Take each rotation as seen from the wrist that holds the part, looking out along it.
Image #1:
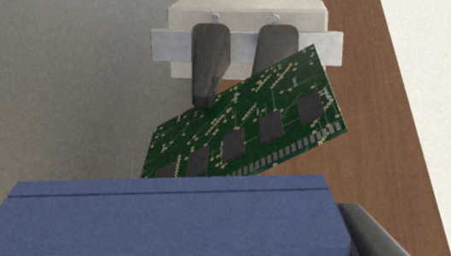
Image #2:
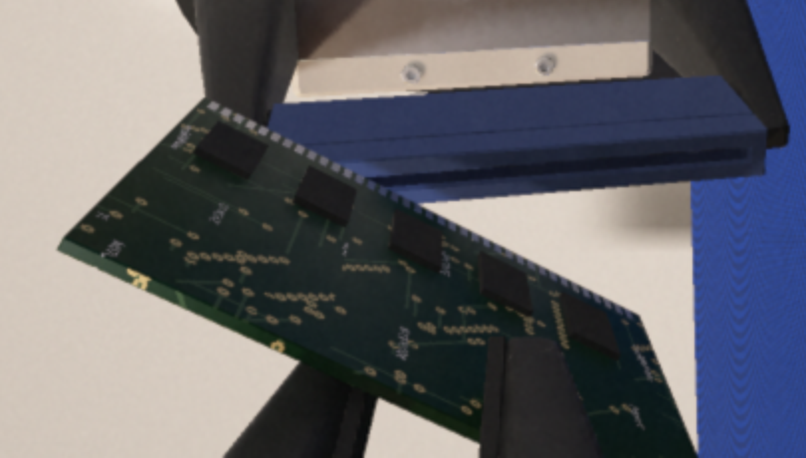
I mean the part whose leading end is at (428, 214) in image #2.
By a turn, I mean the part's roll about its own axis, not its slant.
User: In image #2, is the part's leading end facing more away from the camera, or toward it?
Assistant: away
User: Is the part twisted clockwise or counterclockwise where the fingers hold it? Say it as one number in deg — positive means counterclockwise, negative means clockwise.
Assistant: -30
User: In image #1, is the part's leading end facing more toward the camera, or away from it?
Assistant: toward
